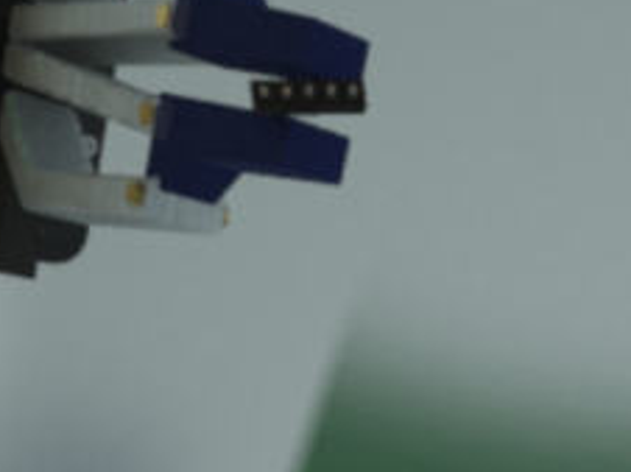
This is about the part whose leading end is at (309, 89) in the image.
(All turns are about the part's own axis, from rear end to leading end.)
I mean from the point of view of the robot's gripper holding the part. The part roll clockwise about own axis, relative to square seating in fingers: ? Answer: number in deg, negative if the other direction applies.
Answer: +18
